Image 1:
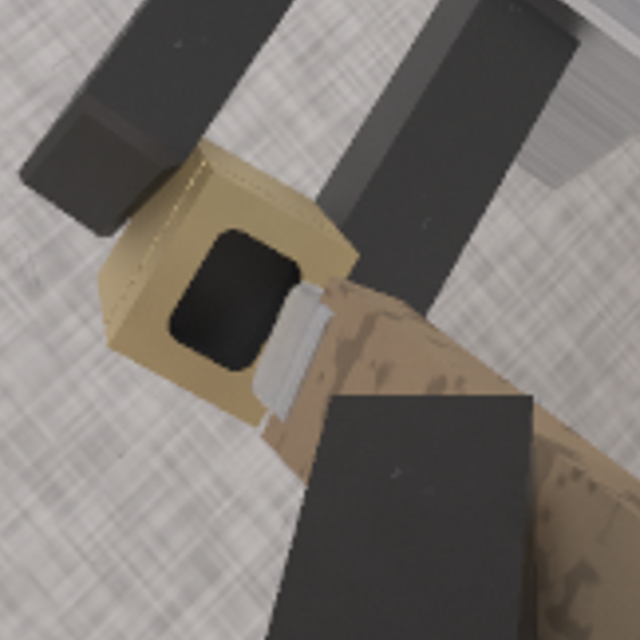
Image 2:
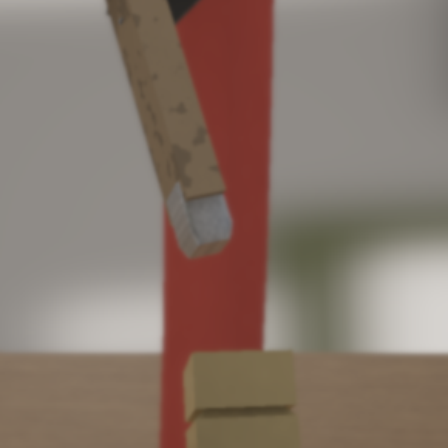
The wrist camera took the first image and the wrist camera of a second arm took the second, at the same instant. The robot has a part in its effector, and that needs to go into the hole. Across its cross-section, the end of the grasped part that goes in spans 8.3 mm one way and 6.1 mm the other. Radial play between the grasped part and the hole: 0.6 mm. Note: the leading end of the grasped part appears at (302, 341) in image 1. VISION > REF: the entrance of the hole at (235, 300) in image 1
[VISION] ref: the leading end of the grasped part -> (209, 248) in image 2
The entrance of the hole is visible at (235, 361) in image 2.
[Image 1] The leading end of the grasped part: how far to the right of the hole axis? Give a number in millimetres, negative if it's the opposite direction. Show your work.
Leading end at (302, 341), hole at (235, 300)
Gap along the axis ≈ 15.6 mm
Pushed straight in, it lands at (278, 300)
Its miss has a component of 43.0 px right
Scale that way ≈ 13.41 px/mm
Offset = 43.0 / 13.41 = 3.2 mm
Answer: 3.2

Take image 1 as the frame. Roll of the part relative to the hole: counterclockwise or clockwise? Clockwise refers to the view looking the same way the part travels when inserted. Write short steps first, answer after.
Across its leading end, its midline runs from (283, 385) to (321, 298)
Matched to the hole, that would run from (278, 383) to (326, 300)
So it's rolled about 8° counterclockwise
Answer: Counterclockwise

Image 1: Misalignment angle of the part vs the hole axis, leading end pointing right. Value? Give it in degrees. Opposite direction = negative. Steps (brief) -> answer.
Leading end at (302, 341)
30 mm back along its center line: (473, 495)
If it were straight, that would be at (365, 450)
The difference has a component of 110.1 px right
At about 17.72 px/mm, that's 110.1 / 17.72 = 6.2 mm
Its rear end leans asin(6.2 / 30) = 12° that way, so its leading end points left
Answer: -12

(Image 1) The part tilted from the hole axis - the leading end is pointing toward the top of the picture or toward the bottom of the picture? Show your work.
Leading end at (302, 341)
30 mm back along its center line: (473, 495)
If it were straight, that would be at (365, 450)
The difference has a component of 55.1 px toward the bottom of the picture
At about 17.83 px/mm, that's 55.1 / 17.83 = 3.1 mm
Its rear end leans asin(3.1 / 30) = 6° that way, so its leading end points toward the top of the picture
Answer: Up

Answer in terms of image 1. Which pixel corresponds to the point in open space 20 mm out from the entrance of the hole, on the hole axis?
(261, 355)

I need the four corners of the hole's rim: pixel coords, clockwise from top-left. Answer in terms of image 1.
(226, 221), (309, 269), (244, 379), (159, 332)

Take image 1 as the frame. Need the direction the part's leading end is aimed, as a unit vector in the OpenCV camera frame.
[-0.42, -0.12, 0.90]

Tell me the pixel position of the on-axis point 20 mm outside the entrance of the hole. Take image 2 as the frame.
(226, 221)

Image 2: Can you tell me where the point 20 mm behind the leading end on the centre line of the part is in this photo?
(170, 119)

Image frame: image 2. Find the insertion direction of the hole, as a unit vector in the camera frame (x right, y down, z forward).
[0.05, 0.96, -0.29]

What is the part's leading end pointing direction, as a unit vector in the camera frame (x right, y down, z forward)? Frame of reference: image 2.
[0.28, 0.93, -0.24]

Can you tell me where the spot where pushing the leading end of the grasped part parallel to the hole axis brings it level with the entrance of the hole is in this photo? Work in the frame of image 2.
(215, 360)
